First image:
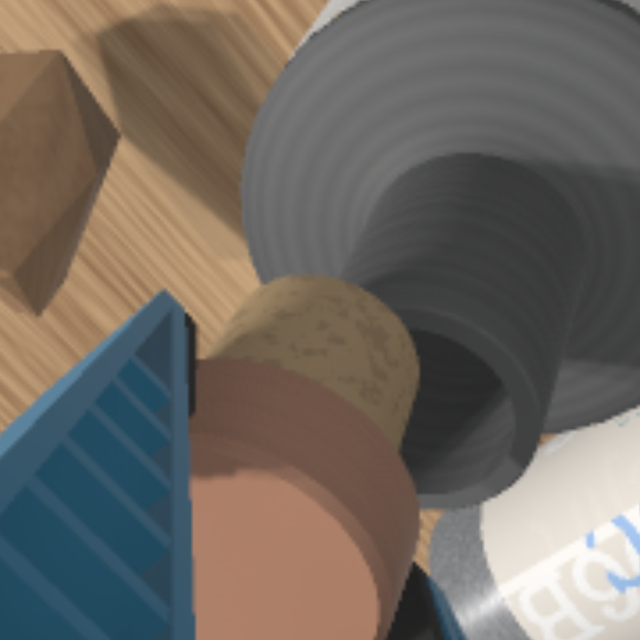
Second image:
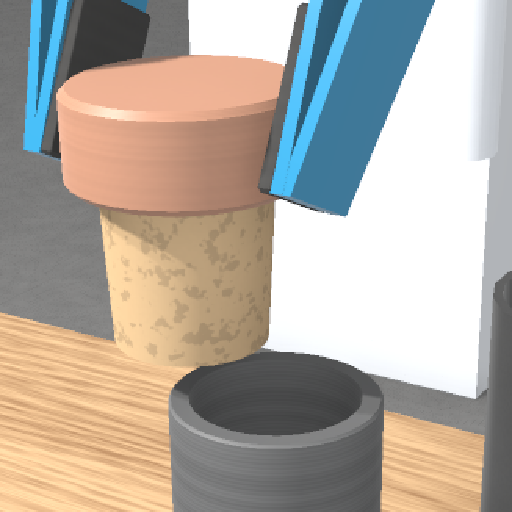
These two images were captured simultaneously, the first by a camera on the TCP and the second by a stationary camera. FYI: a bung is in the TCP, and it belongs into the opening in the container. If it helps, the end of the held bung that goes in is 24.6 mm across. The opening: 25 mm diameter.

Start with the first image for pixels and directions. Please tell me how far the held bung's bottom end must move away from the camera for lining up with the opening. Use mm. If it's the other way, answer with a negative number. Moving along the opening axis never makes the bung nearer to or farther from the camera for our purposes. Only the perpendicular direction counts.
7

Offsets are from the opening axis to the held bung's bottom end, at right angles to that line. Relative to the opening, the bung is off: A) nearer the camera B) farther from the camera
A

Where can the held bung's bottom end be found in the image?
(321, 360)

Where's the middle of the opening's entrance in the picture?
(411, 415)

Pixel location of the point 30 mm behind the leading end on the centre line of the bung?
(239, 530)

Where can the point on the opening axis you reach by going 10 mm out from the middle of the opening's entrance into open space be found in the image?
(392, 465)

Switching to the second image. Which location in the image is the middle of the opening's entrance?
(275, 395)

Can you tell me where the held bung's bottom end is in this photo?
(192, 334)

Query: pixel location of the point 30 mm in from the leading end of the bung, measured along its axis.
(184, 136)

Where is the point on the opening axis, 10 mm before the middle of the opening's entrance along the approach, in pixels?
(274, 331)

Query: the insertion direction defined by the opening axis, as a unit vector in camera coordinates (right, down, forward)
[0.03, 0.91, 0.42]

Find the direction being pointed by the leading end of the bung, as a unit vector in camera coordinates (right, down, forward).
[0.03, 0.91, 0.42]

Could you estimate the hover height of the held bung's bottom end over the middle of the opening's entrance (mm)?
6 mm

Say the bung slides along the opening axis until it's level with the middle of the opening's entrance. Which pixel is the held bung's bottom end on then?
(193, 373)

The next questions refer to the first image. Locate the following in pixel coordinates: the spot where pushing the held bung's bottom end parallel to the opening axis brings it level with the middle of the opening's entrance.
(336, 330)

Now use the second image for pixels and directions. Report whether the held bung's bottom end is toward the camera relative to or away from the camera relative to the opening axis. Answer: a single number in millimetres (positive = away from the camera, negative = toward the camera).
8

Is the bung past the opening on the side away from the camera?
Yes

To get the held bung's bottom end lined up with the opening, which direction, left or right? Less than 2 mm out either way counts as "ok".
Right

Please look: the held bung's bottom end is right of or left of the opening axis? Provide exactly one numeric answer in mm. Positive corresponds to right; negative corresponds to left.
-12
